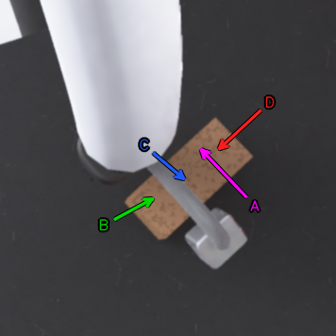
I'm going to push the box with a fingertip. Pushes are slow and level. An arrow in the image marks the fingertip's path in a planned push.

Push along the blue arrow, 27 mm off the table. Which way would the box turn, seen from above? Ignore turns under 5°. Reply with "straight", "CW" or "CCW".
straight
